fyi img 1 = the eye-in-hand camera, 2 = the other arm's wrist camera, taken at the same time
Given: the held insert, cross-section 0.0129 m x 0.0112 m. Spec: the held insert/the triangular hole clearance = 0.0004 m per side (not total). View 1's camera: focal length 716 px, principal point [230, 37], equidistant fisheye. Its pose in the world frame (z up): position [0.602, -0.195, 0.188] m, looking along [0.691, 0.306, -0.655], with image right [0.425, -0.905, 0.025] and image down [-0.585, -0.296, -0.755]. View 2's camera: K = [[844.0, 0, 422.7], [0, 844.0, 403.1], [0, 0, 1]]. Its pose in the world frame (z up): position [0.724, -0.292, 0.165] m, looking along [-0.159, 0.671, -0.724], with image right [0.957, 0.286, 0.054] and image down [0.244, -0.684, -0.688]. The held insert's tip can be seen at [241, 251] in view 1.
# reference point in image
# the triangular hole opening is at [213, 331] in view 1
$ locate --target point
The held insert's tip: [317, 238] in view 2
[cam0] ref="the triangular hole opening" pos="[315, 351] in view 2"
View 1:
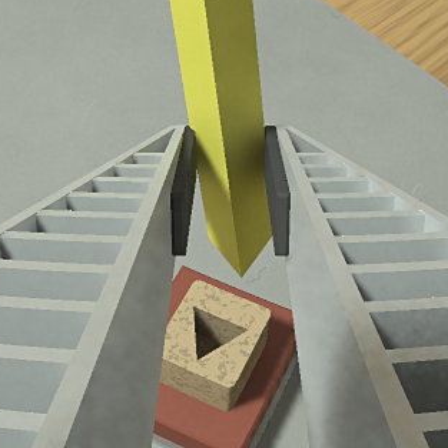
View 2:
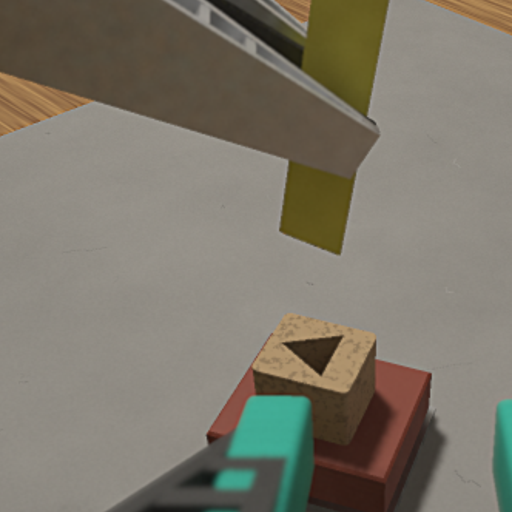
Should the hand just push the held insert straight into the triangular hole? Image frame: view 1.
Not yet. Tilt the held insert's top 7° right and 11° toward the camera, pivoting on its tip. Turn it 25° clockwise, as seen from its top. Shift the held insert 5.3 mm left and 1.6 mm toward the camera. Then push it straight in.
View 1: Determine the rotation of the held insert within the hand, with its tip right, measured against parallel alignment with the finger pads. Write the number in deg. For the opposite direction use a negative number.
6
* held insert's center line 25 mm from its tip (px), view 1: [228, 153]
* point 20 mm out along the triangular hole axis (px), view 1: [213, 291]
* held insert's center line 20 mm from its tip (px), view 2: [335, 137]
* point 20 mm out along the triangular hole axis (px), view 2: [311, 280]
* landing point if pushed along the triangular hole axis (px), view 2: [323, 367]
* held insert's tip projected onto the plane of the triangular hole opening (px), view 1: [236, 326]
